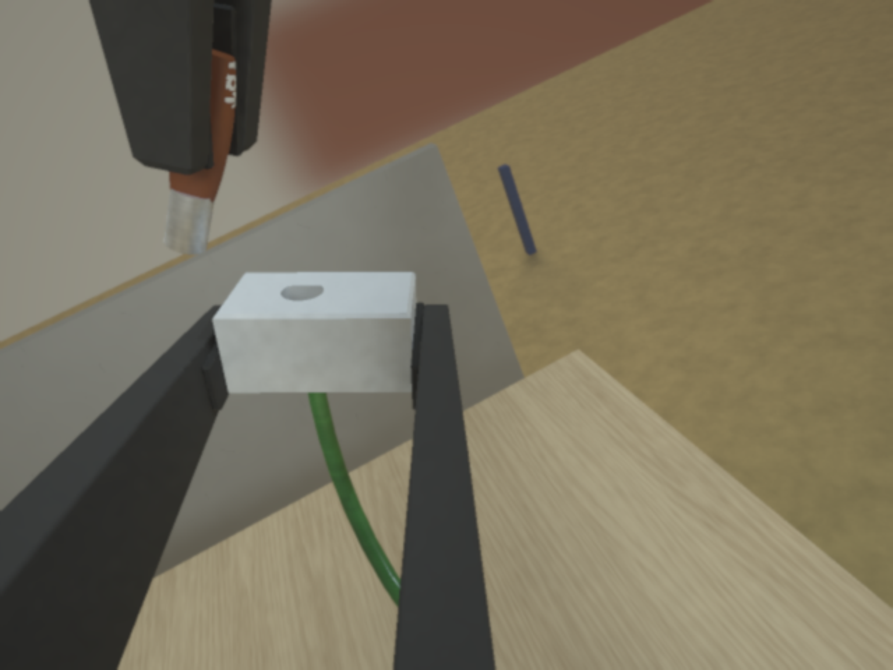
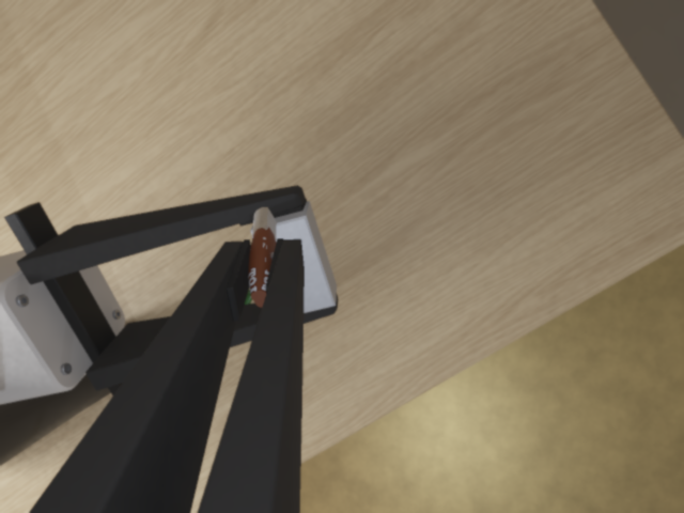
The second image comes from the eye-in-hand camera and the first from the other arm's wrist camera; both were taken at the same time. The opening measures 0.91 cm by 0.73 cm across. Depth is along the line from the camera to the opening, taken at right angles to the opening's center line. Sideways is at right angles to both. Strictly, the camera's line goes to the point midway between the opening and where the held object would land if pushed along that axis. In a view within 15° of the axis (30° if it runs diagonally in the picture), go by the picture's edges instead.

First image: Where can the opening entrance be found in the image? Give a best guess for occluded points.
(302, 291)
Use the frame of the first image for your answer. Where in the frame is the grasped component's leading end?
(185, 245)
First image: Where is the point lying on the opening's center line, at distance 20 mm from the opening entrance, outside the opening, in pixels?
(290, 199)
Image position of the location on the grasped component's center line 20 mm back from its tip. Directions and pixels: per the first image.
(199, 151)
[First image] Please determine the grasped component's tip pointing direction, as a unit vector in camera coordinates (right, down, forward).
[-0.33, 0.83, 0.46]
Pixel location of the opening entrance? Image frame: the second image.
(291, 261)
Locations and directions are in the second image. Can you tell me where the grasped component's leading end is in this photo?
(266, 216)
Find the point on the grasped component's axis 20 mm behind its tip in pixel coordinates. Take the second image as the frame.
(264, 256)
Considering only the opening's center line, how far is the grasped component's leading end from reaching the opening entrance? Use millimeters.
10.6 mm
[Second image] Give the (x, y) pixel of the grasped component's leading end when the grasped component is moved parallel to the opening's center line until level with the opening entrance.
(270, 206)
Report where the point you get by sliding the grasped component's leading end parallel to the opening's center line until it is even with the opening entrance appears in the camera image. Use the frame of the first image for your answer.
(196, 292)
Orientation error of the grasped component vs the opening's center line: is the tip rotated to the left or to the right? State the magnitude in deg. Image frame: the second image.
12 degrees left
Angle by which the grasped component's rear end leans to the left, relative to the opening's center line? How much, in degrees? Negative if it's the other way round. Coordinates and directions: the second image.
-12
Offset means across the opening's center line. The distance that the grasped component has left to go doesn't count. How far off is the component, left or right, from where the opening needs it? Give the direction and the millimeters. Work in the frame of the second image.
13.8 mm left
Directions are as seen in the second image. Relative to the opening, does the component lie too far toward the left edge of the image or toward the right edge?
It lies too far toward the left edge.
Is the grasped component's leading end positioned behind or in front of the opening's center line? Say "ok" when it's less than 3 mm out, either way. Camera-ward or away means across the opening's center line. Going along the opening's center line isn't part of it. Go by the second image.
in front
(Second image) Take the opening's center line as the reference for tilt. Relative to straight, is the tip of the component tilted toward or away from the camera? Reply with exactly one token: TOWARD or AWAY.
TOWARD
